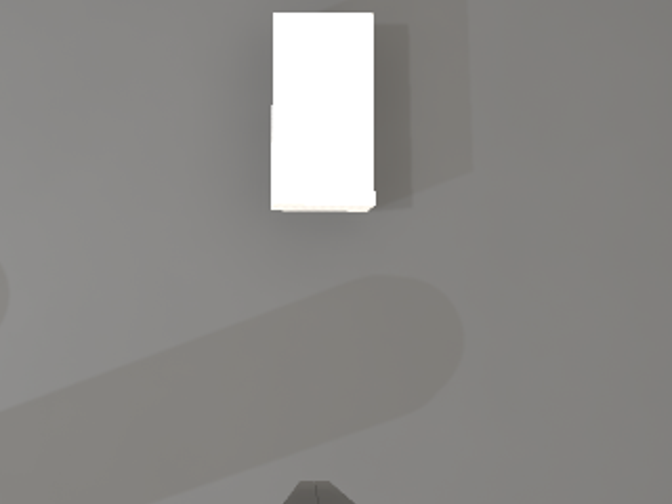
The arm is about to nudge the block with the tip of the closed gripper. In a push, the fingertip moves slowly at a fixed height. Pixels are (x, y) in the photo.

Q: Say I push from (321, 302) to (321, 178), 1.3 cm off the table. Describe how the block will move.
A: It slides along with almost no turn.
